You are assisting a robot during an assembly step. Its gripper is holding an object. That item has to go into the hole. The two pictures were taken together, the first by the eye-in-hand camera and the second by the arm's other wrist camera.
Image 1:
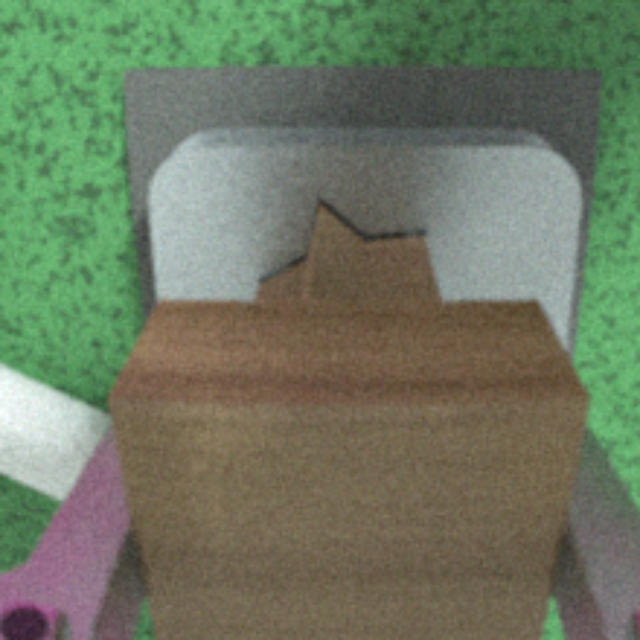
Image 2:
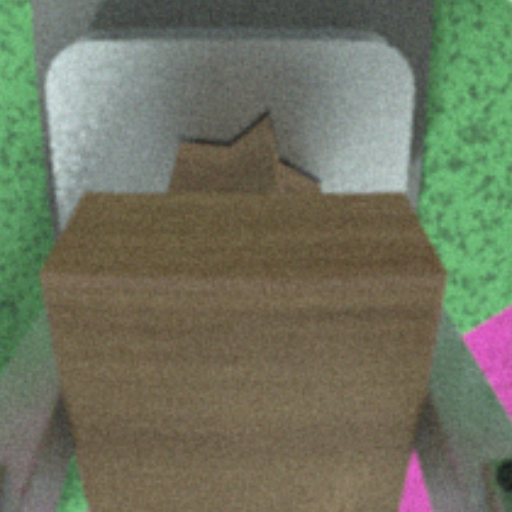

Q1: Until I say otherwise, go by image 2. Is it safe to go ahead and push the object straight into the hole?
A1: Yes. It's lined up and straight, so slide it straight in.
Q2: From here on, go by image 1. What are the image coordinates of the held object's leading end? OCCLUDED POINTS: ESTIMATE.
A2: (349, 284)
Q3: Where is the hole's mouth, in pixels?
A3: (349, 281)
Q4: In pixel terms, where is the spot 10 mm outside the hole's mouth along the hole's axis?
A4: (349, 303)
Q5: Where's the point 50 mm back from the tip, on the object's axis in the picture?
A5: (349, 432)
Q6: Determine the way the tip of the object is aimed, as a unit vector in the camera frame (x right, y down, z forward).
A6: [0.00, -0.27, 0.96]
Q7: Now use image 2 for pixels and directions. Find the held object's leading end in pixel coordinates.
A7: (243, 183)
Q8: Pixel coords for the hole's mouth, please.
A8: (243, 181)
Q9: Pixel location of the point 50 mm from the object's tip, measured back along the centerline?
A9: (243, 305)
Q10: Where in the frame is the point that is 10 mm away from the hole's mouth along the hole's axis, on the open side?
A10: (243, 199)
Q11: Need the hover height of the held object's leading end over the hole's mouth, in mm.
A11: 1.2 mm
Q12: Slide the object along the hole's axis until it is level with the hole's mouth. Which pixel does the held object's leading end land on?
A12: (243, 181)
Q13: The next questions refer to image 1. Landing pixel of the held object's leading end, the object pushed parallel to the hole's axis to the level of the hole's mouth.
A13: (349, 281)
